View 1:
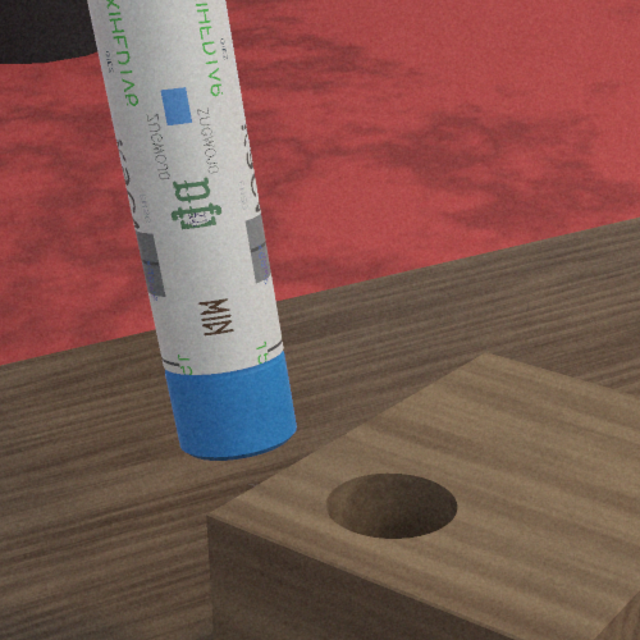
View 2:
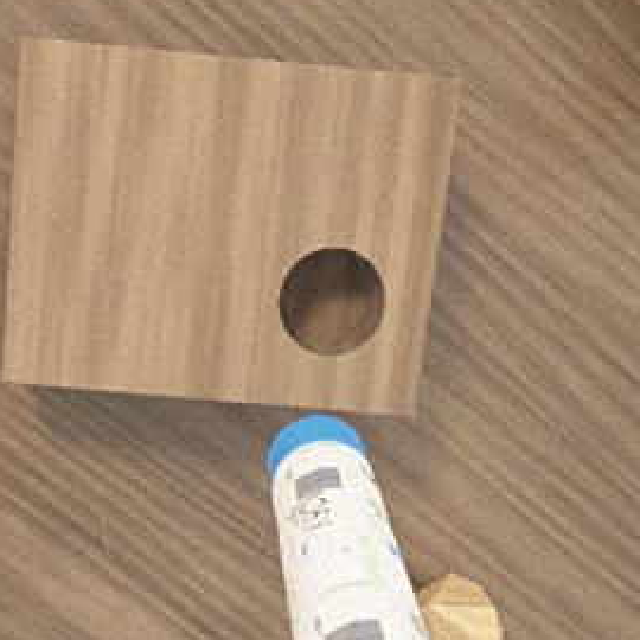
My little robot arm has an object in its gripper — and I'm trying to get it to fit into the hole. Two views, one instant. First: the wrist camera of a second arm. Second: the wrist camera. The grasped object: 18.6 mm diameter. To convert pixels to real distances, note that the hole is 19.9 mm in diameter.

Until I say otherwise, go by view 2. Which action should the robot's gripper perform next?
Swing the object's rear end 10.6 deg up in the image, pivoting on its leading end. Move the object 2.1 mm right and 29.4 mm up in the image. Then push it straight in.
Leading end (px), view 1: (239,441)
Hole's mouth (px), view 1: (391,504)
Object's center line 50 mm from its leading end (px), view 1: (179,118)
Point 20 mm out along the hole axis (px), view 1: (394,383)
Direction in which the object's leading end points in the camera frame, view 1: [0.09, 0.91, 0.39]
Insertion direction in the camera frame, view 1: [-0.06, 0.87, 0.49]
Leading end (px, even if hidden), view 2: (316,460)
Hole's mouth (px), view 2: (332,302)
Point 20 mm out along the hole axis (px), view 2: (347,311)
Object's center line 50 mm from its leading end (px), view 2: (344,579)
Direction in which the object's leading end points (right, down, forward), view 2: [0.02, -0.46, 0.89]
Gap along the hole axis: 1.7 mm
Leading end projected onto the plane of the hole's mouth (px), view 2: (315,458)
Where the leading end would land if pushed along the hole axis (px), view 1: (240,450)
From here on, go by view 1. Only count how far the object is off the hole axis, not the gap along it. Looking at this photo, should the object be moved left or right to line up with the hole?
It should be moved right.
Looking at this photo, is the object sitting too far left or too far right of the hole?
It's sitting too far left.
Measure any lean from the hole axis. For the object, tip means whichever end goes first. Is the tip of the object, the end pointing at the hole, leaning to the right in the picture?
Yes
